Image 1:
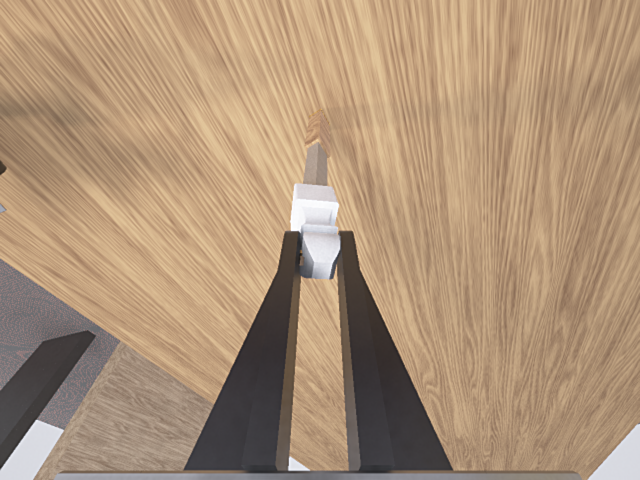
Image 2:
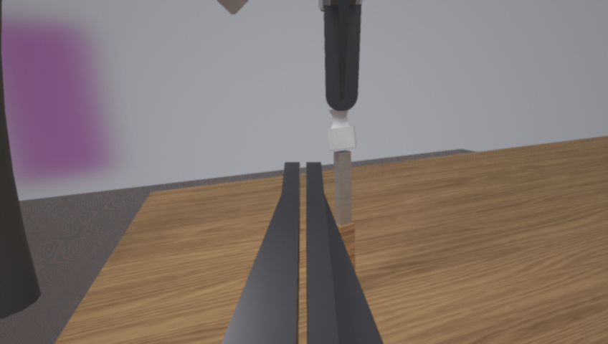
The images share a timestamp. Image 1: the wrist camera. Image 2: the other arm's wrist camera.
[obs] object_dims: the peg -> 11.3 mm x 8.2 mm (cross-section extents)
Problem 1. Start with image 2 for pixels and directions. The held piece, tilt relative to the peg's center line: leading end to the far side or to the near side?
Near side

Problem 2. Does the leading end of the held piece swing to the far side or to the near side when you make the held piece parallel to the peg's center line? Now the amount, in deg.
Far side, 6 deg

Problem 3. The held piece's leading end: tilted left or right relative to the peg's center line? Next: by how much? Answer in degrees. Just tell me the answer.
Right, 5 deg

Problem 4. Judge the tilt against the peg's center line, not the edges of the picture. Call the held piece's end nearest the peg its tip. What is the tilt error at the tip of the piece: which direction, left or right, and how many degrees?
Right, 5°

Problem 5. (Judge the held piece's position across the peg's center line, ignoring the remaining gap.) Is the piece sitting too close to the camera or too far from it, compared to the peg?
Too close

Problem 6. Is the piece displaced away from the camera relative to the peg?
No

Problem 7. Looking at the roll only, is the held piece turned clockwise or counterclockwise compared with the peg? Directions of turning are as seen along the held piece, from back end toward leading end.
Clockwise

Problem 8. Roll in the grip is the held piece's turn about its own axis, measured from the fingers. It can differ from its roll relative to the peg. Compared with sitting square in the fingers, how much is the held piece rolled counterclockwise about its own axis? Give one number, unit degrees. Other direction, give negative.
-8
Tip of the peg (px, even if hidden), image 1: (314, 200)
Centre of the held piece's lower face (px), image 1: (311, 205)
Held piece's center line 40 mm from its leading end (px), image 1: (319, 256)
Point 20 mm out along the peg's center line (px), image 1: (312, 224)
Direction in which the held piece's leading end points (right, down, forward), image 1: [-0.10, -0.56, 0.82]
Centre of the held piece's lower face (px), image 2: (343, 148)
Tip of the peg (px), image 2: (342, 151)
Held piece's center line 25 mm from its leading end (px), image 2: (340, 116)
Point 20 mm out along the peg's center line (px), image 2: (341, 126)
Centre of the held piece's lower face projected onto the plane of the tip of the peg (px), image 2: (343, 151)
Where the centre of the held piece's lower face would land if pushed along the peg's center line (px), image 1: (311, 202)
